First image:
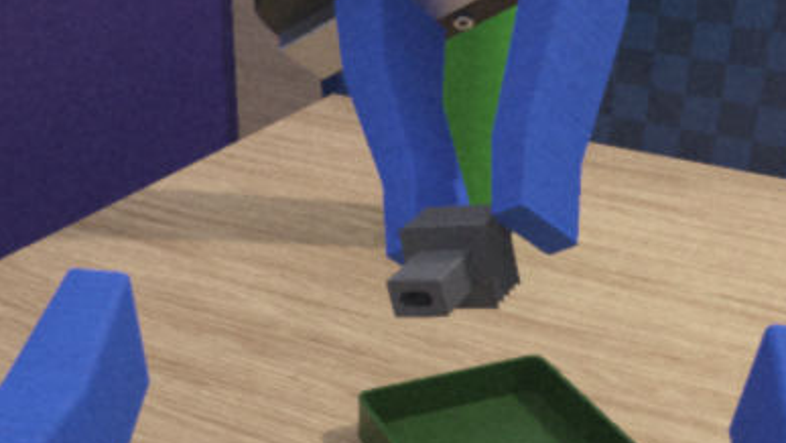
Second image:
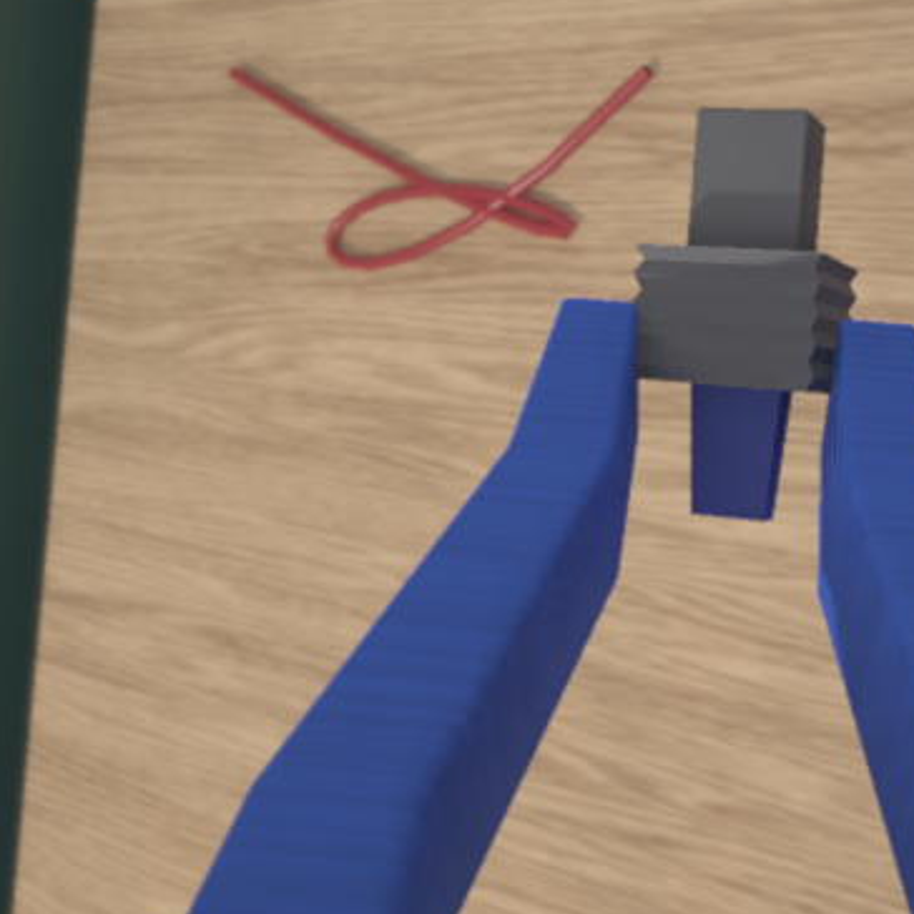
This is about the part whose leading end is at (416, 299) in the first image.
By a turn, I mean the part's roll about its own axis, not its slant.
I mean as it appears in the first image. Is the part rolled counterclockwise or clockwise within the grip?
clockwise
